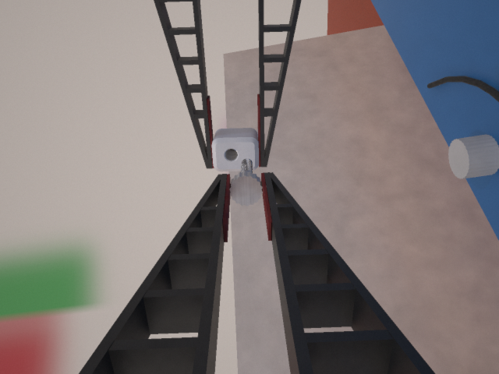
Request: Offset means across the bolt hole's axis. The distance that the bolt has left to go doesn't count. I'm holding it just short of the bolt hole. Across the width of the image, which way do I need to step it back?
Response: To the left.
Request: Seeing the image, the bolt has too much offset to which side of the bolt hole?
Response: The right
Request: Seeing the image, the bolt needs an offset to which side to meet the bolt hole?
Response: The left
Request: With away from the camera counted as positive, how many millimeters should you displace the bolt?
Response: 6.1 mm
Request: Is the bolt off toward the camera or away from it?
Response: toward
